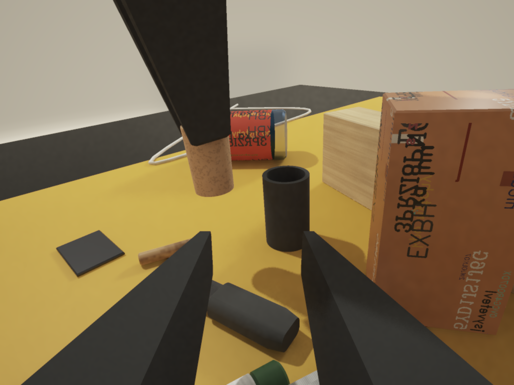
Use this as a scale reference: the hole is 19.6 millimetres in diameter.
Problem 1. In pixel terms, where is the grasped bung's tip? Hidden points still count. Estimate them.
(214, 188)
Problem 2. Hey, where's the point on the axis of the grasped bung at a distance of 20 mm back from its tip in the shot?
(207, 146)
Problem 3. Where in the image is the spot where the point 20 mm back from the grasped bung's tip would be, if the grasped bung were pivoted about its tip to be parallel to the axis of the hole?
(209, 147)
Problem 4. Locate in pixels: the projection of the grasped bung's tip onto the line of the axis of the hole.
(285, 171)
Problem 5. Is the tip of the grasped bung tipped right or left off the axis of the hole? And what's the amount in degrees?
Right, 1.8 degrees
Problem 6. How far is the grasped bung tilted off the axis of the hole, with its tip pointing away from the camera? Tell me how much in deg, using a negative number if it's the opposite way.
-1.6
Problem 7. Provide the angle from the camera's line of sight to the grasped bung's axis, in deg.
67.6 degrees
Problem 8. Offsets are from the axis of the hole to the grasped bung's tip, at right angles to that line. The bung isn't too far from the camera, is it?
No, it isn't.
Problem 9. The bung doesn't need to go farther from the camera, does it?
Yes, it does.
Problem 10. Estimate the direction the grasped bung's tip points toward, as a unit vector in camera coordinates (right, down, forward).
[0.10, 0.91, 0.41]
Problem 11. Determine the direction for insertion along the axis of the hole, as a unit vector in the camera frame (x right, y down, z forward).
[0.07, 0.90, 0.43]
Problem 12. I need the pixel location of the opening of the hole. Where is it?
(285, 174)
